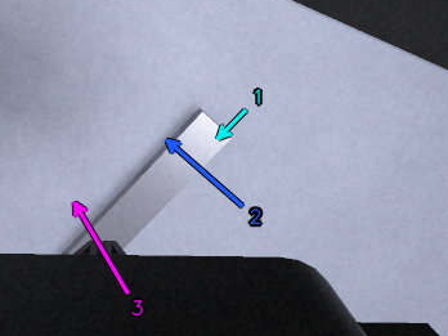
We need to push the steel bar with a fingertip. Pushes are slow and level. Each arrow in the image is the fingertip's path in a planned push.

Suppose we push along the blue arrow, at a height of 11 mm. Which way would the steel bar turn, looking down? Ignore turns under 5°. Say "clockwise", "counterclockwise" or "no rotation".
counterclockwise
